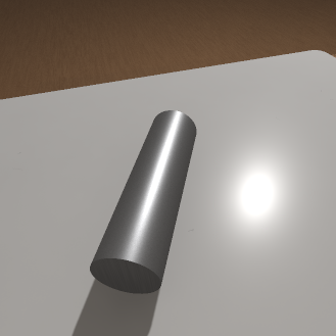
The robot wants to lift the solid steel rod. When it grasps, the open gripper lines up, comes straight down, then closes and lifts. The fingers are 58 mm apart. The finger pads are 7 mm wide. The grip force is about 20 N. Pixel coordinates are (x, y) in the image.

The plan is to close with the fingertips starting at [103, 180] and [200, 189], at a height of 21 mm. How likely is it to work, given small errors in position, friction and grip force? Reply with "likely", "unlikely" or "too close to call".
too close to call
